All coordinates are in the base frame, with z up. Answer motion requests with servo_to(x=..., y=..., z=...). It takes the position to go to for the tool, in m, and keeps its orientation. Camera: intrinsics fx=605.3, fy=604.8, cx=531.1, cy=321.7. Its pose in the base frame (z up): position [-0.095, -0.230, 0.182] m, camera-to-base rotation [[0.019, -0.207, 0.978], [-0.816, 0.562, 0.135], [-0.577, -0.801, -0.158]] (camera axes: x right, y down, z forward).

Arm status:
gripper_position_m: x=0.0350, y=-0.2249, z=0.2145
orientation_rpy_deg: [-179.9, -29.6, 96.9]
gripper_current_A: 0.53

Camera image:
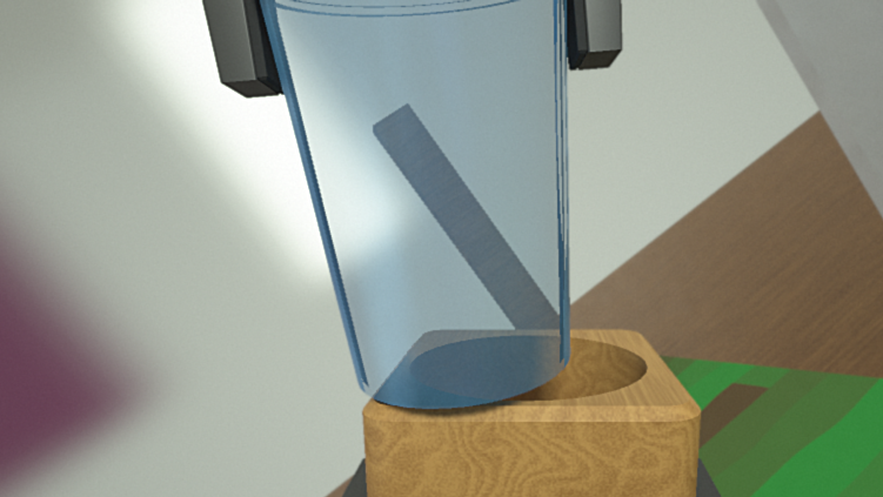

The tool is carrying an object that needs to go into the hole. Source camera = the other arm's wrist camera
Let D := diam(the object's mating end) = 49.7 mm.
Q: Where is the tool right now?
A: x=0.0350, y=-0.2249, z=0.2145
